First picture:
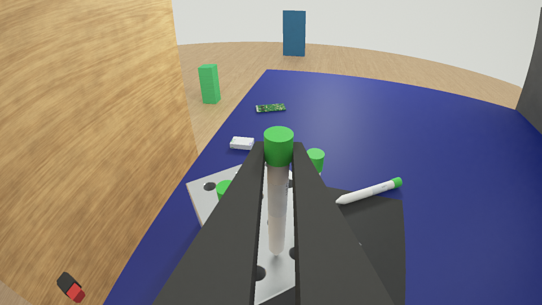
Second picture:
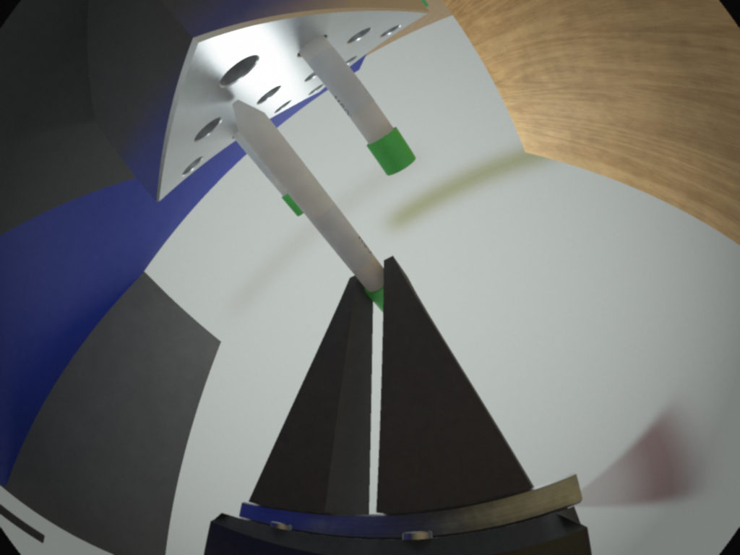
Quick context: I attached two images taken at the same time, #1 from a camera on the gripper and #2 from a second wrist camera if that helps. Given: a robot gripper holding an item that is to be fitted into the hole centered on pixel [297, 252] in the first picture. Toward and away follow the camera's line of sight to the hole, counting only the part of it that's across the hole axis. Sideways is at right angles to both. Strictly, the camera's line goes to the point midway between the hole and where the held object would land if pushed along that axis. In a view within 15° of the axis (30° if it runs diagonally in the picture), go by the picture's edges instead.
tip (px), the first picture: [276, 253]
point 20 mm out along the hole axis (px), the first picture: [299, 238]
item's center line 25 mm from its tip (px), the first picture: [276, 235]
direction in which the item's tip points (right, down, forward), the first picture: [0.00, 0.80, 0.60]
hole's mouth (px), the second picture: [208, 129]
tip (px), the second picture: [235, 102]
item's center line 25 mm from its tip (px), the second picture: [276, 153]
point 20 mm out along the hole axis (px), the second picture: [239, 166]
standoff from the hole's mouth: 1.2 mm
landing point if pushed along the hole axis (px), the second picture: [233, 100]
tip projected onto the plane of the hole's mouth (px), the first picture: [276, 254]
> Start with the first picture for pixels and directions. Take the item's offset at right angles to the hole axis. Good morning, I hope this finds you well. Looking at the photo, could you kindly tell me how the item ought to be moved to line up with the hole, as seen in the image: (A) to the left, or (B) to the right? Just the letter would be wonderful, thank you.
B
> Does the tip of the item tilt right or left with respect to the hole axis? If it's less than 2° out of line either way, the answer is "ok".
ok
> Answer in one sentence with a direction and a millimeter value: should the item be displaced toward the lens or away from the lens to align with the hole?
It should be displaced 2.6 mm away from the lens.
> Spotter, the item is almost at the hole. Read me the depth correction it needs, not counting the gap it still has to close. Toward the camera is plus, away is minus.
-2.6 mm
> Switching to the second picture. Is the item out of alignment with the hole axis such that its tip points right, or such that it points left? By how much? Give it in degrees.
right, 1°
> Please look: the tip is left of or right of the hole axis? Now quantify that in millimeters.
right, 13.8 mm
